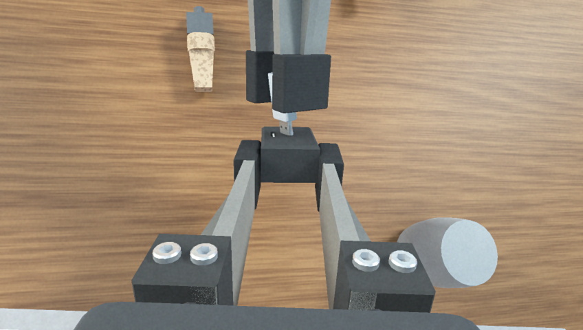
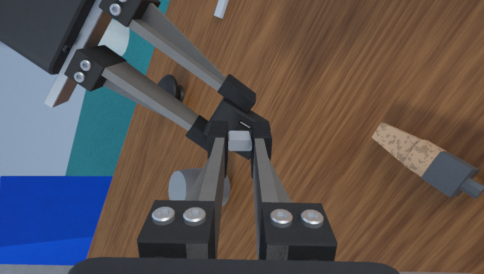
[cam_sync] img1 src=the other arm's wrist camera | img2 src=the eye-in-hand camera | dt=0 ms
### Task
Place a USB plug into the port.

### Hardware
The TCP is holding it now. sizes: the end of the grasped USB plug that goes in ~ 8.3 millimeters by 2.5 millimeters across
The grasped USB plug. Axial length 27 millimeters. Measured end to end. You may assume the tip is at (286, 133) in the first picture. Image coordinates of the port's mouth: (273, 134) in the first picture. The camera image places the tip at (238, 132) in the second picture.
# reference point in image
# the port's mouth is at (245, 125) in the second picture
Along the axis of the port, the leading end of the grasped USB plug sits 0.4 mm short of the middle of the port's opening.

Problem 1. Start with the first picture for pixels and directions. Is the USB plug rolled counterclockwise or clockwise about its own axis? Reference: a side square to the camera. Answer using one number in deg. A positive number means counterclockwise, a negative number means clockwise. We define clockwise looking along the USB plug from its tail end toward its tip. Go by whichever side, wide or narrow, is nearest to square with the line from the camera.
+32
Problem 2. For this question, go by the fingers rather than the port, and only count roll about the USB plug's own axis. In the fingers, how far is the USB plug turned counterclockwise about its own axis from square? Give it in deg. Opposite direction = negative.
0
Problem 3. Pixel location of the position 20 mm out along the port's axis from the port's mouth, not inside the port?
(274, 88)
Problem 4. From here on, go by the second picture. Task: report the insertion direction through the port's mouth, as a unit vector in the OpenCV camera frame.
[0.00, -0.39, 0.92]
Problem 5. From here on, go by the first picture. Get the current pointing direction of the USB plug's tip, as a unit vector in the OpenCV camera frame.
[0.10, 0.92, 0.38]
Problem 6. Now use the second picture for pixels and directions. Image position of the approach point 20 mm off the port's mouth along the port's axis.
(245, 138)
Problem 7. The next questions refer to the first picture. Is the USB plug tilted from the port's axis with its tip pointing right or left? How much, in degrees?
8° right
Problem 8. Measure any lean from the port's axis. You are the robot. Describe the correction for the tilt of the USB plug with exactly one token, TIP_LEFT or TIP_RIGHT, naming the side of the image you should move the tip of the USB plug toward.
TIP_LEFT
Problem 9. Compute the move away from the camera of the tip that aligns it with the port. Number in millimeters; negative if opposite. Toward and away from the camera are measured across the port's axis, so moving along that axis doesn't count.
+1
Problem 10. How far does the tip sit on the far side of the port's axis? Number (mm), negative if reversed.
-1
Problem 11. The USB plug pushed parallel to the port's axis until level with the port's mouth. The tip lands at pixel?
(286, 134)
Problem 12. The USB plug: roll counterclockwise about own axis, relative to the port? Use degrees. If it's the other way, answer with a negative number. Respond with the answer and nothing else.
+31
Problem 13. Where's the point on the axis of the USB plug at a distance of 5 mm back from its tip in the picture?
(285, 123)
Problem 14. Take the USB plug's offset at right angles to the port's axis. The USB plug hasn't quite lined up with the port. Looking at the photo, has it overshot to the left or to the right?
It has overshot to the right.
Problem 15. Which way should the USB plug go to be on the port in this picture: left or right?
left
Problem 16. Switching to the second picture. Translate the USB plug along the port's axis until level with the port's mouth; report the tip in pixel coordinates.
(238, 132)
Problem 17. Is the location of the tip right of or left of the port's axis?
Left
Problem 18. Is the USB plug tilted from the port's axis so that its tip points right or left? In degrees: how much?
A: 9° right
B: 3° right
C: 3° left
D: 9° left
C
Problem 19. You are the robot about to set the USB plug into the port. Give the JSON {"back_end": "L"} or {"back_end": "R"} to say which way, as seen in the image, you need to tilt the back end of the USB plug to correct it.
{"back_end": "L"}
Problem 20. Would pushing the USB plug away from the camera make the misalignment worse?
Yes
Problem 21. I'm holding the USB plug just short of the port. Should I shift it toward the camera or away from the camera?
I should shift it toward the camera.
